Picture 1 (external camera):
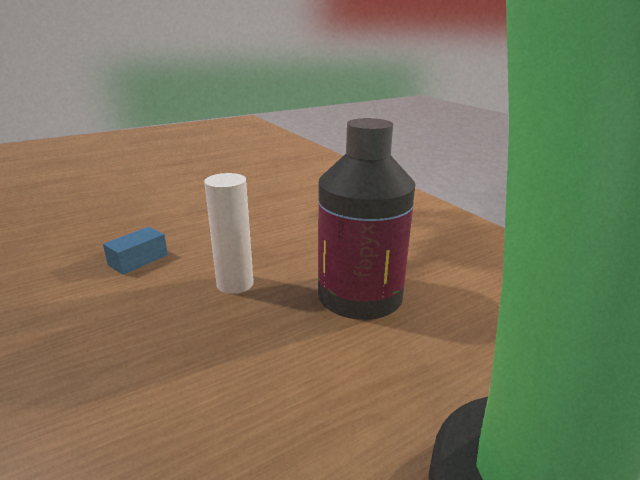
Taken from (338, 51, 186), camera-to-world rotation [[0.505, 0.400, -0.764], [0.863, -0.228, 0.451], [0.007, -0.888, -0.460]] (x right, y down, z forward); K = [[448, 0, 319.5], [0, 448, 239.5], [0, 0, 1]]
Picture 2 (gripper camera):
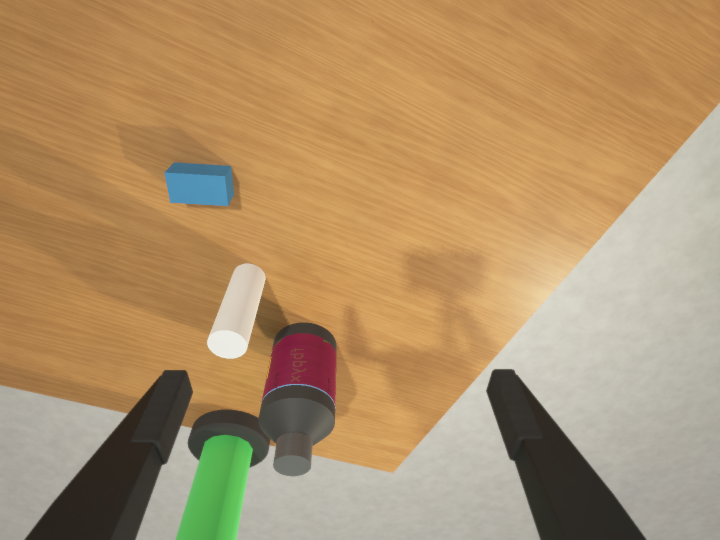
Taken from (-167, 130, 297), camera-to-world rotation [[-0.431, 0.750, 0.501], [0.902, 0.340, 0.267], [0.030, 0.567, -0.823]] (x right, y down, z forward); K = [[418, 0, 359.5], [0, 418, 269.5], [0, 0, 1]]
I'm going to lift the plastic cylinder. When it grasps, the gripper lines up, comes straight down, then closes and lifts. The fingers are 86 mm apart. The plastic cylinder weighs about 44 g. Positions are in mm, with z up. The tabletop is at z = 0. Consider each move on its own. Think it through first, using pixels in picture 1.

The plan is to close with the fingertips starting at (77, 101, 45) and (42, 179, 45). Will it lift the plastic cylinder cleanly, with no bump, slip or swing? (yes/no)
Open fingertips: (178, 253) and (268, 210)
Their height above the table: 45 mm
Way in: clear.
The fingers overlap it by 37 mm from their tips.
Width at the pads: 27 mm
Once gripped, the pads press on it head-on.
Weight: about 44 g
Center of mass: (230, 234), 1 mm horizontally from the middle of where it's gripped
The pads can hold that.
Answer: yes

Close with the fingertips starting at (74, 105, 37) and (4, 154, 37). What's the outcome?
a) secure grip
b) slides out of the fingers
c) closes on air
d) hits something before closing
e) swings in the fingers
Open fingertips: (184, 260) and (221, 209)
Their height above the table: 37 mm
Way in: clear.
Between the pads: nothing. They close 5 mm to the side of it.
Answer: c

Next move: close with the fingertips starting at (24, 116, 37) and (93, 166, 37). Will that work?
Open fingertips: (181, 228) and (282, 251)
Their height above the table: 37 mm
Way in: clear.
The fingers overlap it by 45 mm from their tips.
Width at the pads: 26 mm
Once gripped, the pads press on it head-on.
Weight: about 44 g
Center of mass: (230, 234), 0 mm horizontally from the middle of where it's gripped
The pads can hold that.
Answer: Yes
